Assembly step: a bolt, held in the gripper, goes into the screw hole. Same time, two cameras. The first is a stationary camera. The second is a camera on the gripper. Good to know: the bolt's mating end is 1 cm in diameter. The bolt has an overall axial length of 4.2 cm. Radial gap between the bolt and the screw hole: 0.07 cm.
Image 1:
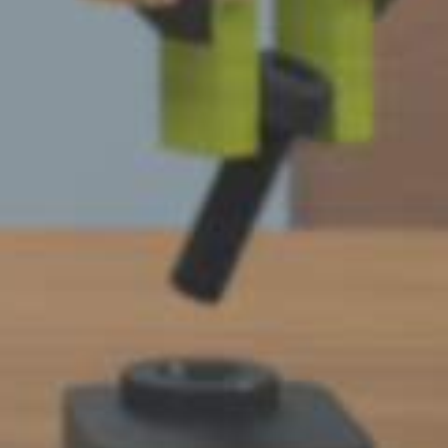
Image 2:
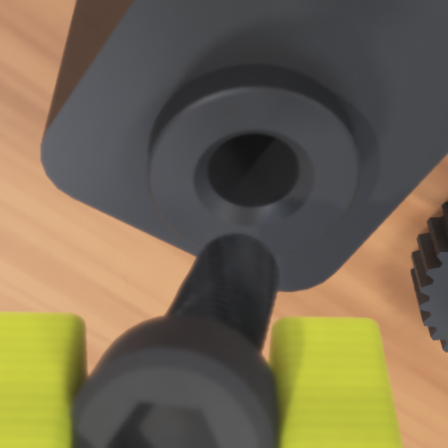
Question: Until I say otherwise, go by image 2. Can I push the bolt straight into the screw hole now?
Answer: Not yet. Tilt the bolt's back end 7° to the right and 25° away from the viewer, pivoting on its tip. Shift the bolt 2.6 mm to the right and 3.8 mm toward the viewer. Then slide it straight in.
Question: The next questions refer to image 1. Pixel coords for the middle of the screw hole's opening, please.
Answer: (199, 371)
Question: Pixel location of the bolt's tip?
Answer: (194, 290)
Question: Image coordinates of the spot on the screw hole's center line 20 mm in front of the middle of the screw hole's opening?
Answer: (198, 250)
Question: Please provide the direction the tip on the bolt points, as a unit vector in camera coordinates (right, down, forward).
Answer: [-0.36, 0.89, 0.28]
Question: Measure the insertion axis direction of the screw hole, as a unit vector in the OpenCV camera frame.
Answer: [0.00, 1.00, 0.03]
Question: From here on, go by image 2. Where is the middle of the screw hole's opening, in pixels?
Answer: (254, 179)
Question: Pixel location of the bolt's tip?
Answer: (237, 273)
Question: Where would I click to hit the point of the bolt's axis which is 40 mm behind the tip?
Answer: (171, 442)
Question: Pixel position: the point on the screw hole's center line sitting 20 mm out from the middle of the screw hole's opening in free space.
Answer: (262, 294)
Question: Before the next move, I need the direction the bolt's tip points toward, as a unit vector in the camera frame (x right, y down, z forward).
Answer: [0.11, -0.14, 0.98]
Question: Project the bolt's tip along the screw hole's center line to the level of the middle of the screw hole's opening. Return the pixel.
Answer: (234, 204)
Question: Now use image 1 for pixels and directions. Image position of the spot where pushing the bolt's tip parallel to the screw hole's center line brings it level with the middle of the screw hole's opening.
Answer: (194, 365)
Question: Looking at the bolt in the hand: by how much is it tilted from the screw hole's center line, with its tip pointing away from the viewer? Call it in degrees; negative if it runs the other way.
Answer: 13
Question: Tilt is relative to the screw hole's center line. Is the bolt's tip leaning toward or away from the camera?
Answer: It's leaning away from the camera.
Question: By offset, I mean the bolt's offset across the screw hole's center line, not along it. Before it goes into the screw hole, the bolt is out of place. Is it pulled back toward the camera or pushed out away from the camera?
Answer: Pushed out
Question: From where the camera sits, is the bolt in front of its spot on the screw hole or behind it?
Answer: behind
